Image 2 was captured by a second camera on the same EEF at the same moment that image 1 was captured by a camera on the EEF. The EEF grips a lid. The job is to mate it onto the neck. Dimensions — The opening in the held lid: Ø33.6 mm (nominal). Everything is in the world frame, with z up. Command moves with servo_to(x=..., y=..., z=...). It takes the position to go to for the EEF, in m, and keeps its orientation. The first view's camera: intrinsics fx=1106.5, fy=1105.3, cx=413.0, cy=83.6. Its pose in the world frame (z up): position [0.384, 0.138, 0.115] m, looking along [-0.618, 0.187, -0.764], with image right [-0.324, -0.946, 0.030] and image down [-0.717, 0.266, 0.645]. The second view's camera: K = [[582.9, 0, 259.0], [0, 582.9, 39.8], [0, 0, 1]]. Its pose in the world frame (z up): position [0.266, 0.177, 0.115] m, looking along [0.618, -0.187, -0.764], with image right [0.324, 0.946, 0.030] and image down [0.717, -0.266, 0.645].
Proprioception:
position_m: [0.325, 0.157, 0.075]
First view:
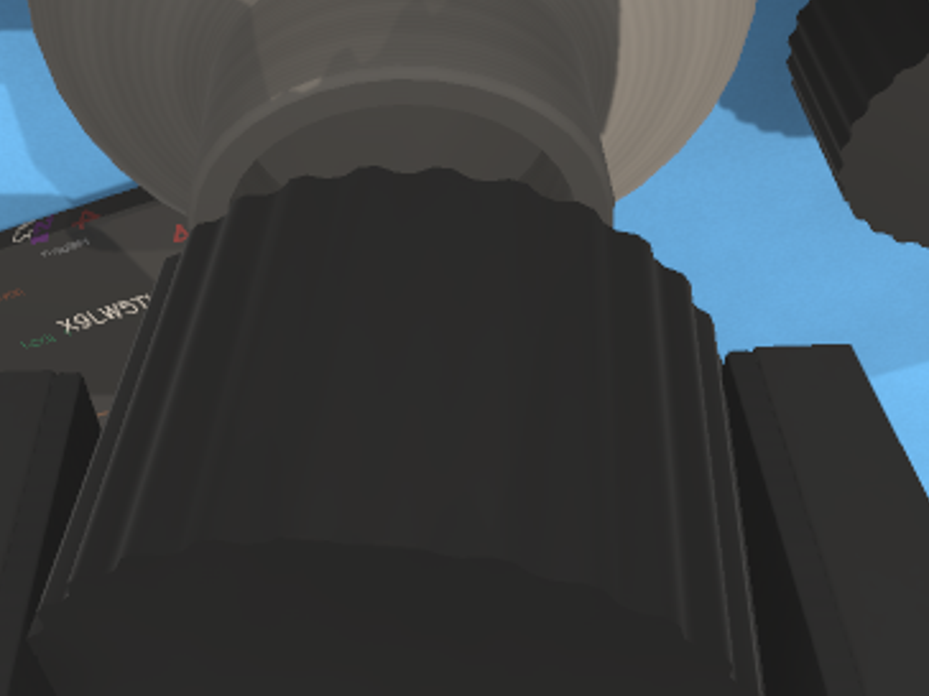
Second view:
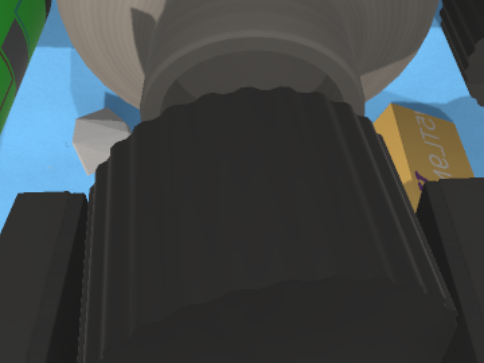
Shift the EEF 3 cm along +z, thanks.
servo_to(x=0.325, y=0.157, z=0.105)
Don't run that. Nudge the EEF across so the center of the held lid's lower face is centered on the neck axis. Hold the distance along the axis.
servo_to(x=0.325, y=0.159, z=0.075)
